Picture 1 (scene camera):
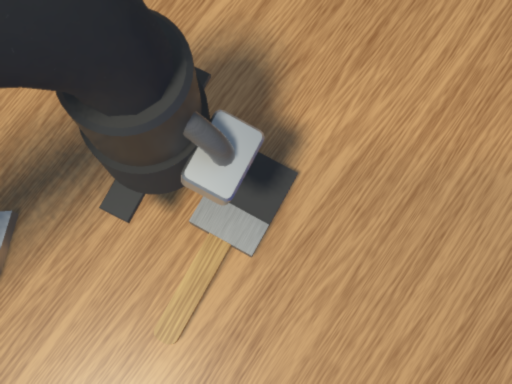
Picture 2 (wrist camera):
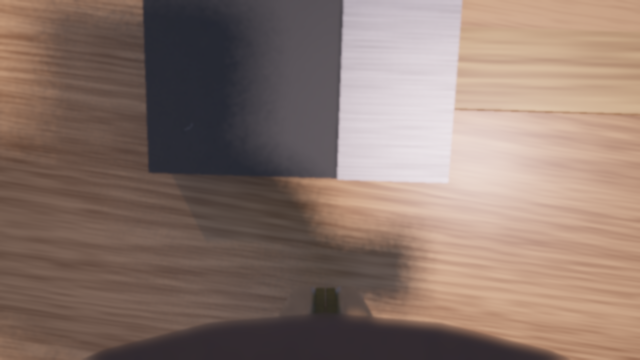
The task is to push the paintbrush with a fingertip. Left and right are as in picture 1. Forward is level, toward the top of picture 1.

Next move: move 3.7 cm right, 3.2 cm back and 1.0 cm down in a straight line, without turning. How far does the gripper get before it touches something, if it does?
About 2.7 cm
